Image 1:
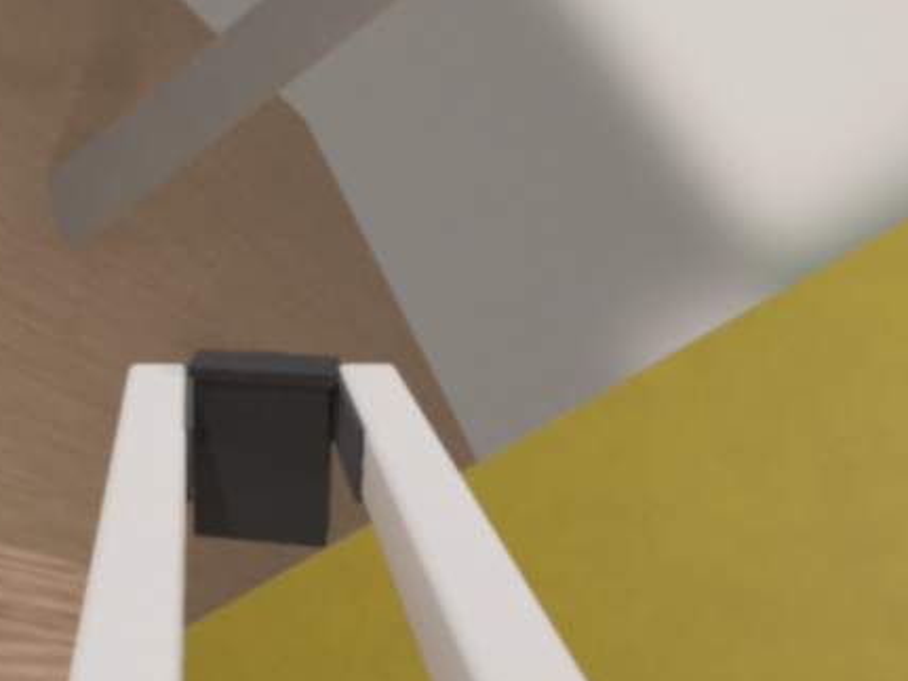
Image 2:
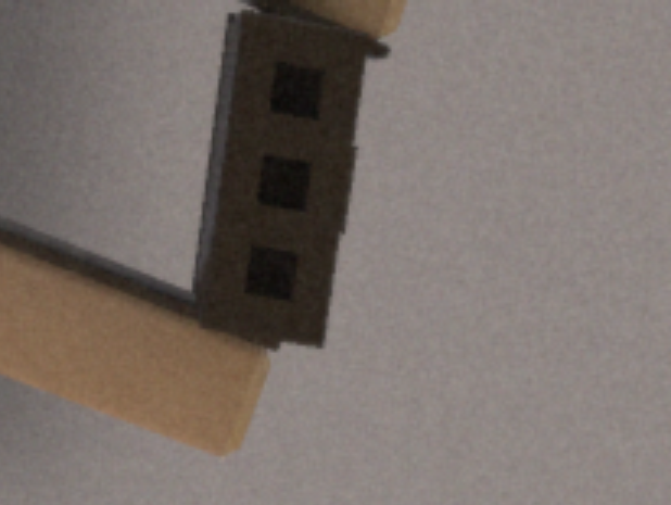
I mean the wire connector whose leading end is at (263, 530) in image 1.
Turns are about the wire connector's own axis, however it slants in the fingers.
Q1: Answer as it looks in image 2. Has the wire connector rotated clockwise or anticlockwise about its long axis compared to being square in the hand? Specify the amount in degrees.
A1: 12° anticlockwise
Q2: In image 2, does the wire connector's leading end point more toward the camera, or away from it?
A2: Toward
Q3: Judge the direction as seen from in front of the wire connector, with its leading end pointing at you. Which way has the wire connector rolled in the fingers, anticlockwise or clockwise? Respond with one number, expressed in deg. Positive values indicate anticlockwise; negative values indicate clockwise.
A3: 12
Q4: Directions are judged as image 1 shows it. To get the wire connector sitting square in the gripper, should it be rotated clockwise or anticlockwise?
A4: Anticlockwise
